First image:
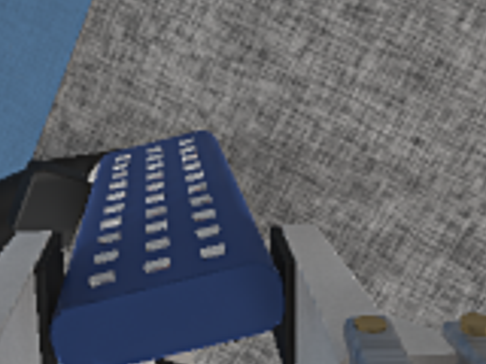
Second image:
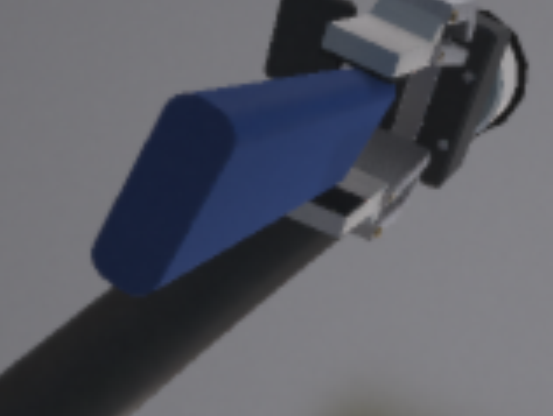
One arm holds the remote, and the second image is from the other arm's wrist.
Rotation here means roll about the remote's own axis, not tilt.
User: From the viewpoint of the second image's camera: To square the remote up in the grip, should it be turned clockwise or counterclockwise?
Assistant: counterclockwise
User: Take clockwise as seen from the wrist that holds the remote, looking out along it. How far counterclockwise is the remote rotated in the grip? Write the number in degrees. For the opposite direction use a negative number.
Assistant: 12
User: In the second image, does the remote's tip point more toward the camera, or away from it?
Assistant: toward
